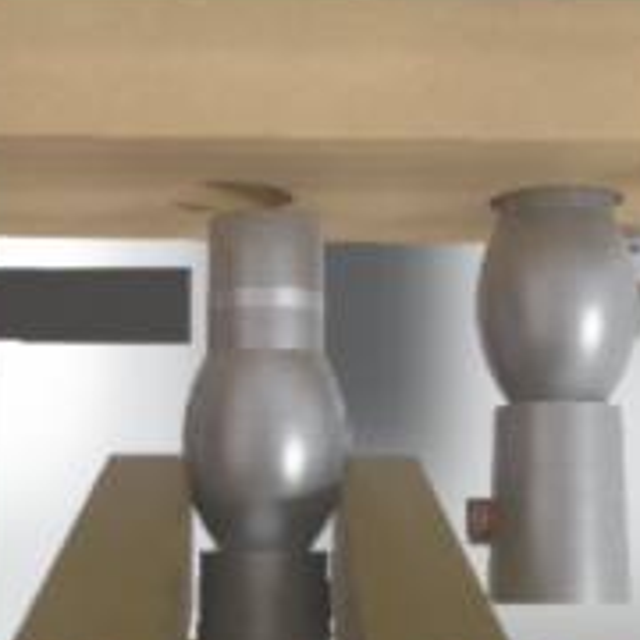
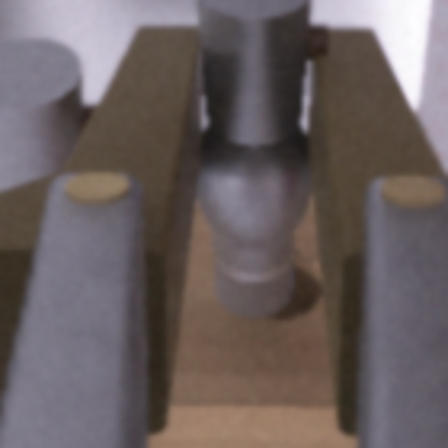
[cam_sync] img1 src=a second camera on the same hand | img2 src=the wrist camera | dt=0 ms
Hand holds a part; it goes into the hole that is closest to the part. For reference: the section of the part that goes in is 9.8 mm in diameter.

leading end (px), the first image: (265, 219)
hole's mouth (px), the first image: (227, 199)
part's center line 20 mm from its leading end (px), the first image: (264, 455)
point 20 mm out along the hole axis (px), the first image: (224, 427)
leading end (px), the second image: (254, 289)
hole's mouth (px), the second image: (280, 282)
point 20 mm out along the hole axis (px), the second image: (283, 170)
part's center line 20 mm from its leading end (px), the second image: (254, 167)
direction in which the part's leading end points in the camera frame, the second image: [0.00, 0.82, 0.57]
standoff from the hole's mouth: 2.5 mm
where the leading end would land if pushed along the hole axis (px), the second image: (254, 302)
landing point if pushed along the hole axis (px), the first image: (265, 189)
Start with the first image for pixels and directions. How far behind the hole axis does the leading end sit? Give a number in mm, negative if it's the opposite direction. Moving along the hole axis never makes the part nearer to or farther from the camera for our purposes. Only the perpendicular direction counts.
-3.3
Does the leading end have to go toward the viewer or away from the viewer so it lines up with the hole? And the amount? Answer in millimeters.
3.3 mm away
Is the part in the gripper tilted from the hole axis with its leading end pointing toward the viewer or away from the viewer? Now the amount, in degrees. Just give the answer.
3° toward
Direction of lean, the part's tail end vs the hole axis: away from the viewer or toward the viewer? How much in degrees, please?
3° away
